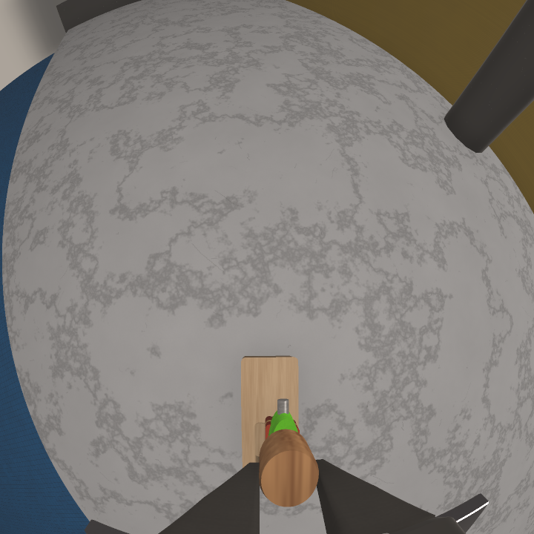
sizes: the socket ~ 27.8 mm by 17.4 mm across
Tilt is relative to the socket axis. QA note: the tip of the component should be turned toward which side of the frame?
Left
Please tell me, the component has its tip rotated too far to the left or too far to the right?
Too far to the right.
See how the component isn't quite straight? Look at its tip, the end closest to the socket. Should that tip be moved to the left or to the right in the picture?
Left
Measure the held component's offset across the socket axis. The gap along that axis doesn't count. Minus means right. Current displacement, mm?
-6.2 mm
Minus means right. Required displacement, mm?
6.2 mm
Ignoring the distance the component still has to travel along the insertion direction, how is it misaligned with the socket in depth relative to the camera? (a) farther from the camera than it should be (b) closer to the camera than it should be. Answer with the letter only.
b
